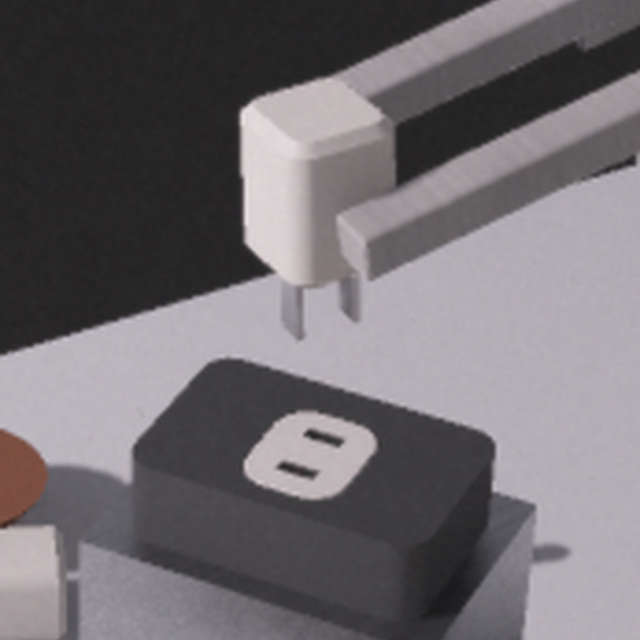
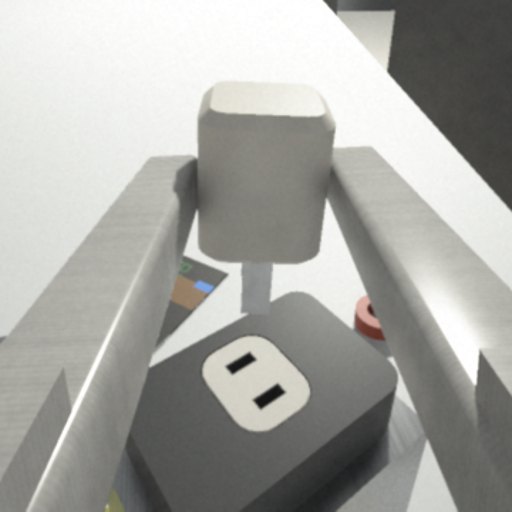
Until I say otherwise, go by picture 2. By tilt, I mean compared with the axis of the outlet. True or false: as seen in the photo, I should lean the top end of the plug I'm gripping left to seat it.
True
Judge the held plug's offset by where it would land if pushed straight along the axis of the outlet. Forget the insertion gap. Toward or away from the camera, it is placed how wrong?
Too much toward the camera
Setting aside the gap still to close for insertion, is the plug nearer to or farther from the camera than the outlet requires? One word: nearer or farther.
nearer
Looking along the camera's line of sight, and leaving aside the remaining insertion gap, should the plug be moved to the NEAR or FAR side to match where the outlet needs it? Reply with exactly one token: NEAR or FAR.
FAR
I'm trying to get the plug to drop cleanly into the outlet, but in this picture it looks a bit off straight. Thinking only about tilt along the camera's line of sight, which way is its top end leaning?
Away from the camera
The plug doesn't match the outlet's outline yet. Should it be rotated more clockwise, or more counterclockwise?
It should be rotated more counterclockwise.
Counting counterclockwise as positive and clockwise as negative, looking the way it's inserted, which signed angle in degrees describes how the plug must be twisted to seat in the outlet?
35.5°
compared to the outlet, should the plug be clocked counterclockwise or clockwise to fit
counterclockwise
